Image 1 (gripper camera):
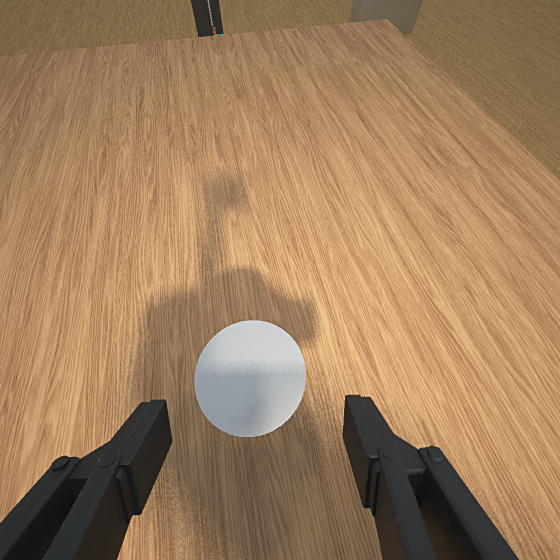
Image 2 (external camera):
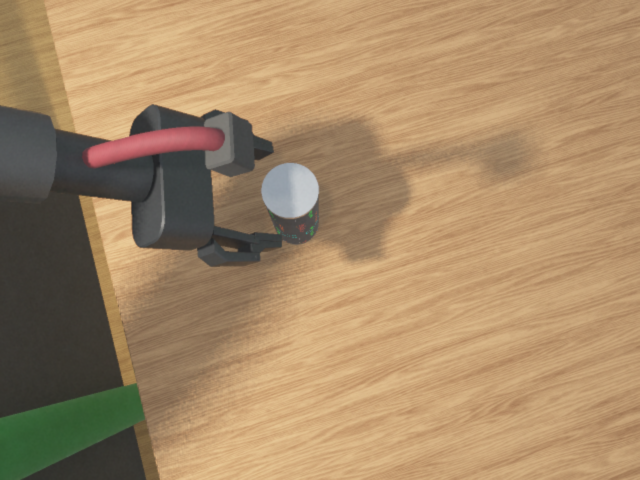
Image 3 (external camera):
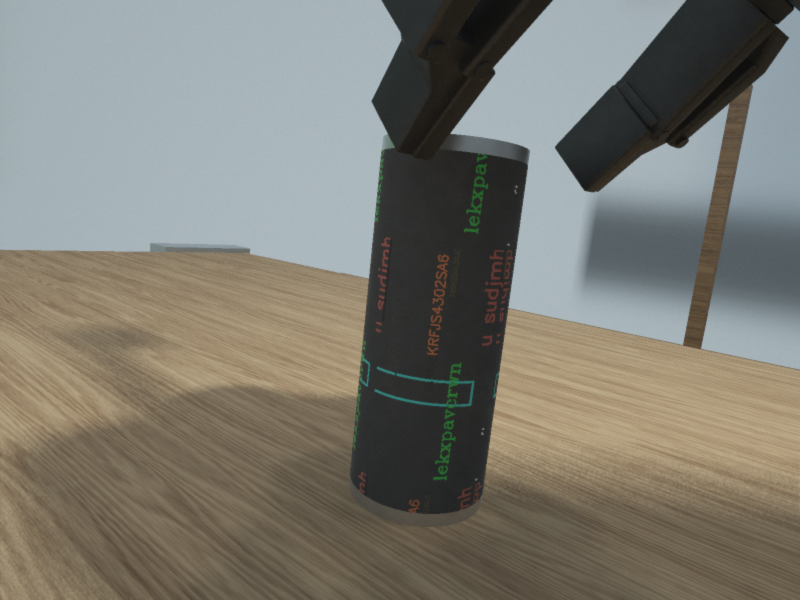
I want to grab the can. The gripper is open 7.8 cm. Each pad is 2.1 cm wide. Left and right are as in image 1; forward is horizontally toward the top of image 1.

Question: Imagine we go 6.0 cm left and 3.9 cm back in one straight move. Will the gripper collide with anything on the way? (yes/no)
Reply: no
